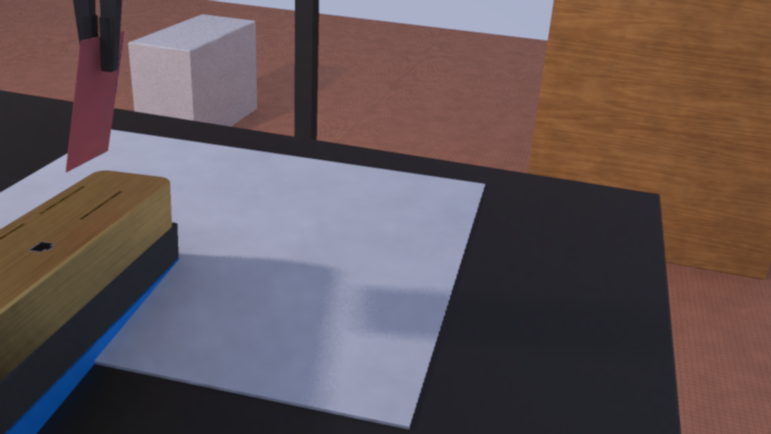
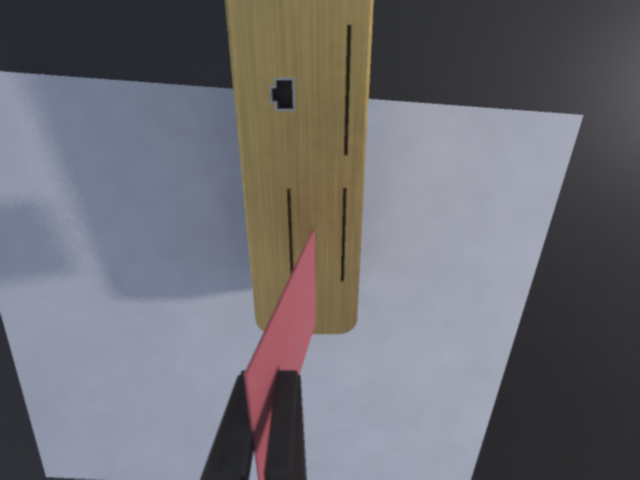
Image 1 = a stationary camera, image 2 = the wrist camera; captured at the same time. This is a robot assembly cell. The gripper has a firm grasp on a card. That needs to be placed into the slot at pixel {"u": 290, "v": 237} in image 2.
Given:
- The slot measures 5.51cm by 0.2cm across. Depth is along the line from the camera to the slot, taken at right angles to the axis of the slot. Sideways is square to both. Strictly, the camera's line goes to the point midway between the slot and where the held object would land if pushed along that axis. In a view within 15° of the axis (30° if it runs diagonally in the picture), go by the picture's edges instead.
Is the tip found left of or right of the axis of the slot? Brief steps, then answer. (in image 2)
Tip at [314, 278], slot at [290, 237]
Gap along the axis ≈ 26.2 mm
Pushed straight in, it lands at [315, 252]
Its miss has a component of 25.8 px right
Scale that way ≈ 1.86 px/mm
Offset = 25.8 / 1.86 = 13.9 mm
Answer: right
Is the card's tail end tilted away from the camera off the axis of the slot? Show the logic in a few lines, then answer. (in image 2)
If it were straight, the card would be seen about 32° from end-on
It's seen about 35° from end-on
Its tail end leans 35 - 32 = 3° away from the camera, so its tip points toward the camera
Answer: yes
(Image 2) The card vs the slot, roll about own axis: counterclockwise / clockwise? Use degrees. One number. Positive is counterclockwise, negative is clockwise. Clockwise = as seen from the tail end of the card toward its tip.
0
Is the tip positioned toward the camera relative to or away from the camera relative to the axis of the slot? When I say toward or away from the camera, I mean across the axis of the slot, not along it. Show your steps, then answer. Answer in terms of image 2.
Image 2: tip at [314, 278], slot at [290, 237]
Image 1: tip at [87, 161], slot at [101, 204]
Let g be the gap along the axis, d the offset away from image 2's camera, and s the offset to the right in image 2
s ≈ 13.8 mm
In image 2 it looks 17.6 mm out along the axis: 0.44 g + 0.9 d - 0.07 s = 17.6
In image 1 it looks 29.6 mm out along the axis: 0.93 g + 0.3 d + 0.21 s = 29.6
Solving: g = 26.2 mm, d = 7.8 mm
Answer: away
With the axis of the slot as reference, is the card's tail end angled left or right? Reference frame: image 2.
left
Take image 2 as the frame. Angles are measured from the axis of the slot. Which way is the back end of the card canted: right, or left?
It's canted left.
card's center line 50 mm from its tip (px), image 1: [96, 90]
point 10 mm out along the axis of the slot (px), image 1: [100, 190]
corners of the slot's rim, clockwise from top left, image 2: [286, 189], [290, 189], [293, 281], [290, 281]
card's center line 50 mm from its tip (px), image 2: [287, 352]
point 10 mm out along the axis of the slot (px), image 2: [289, 246]
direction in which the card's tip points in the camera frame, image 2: [0.19, -0.46, 0.87]
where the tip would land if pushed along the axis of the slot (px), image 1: [90, 197]
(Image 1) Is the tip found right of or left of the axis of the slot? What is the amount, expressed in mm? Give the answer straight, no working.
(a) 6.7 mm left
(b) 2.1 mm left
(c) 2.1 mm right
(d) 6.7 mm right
a
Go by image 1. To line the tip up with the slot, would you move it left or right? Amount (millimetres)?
right, 6.7 mm
